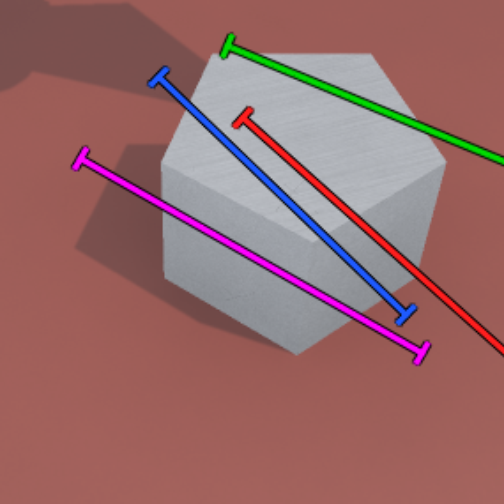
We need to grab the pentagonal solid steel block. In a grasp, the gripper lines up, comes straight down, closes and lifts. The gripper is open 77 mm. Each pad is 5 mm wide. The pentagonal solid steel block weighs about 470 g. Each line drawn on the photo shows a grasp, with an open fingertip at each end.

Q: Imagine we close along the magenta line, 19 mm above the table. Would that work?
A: Yes
